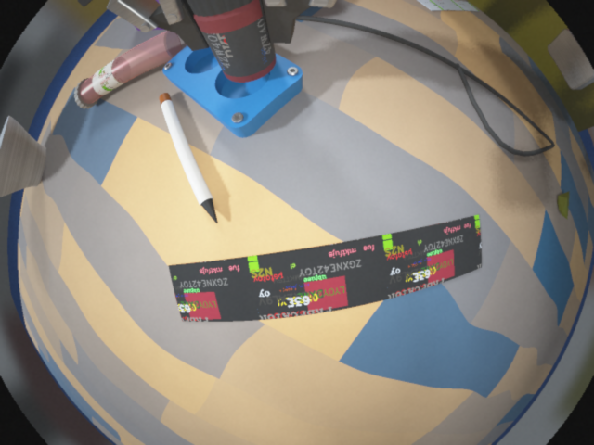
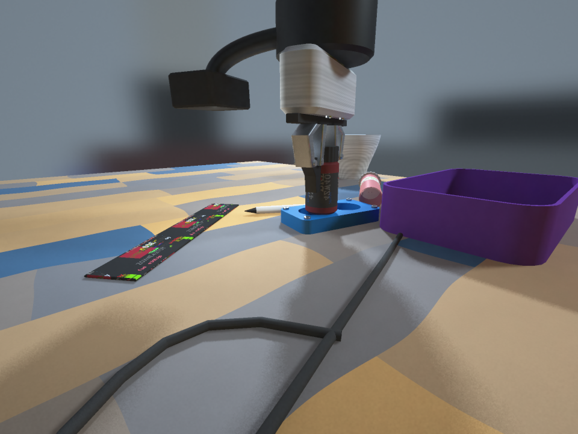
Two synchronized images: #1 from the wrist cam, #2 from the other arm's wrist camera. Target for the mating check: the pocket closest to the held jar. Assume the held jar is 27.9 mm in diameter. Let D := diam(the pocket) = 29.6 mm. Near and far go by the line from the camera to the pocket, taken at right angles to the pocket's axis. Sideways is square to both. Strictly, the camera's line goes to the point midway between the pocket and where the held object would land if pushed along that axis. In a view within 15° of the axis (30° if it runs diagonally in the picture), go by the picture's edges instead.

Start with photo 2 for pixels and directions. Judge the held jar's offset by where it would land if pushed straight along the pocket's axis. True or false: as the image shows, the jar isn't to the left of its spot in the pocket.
True

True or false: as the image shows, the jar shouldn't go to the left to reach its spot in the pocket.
False

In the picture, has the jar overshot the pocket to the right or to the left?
It has overshot to the right.

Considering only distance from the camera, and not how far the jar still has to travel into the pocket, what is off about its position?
It is too close to the camera

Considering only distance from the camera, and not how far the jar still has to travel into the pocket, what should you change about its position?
Move it farther from the camera
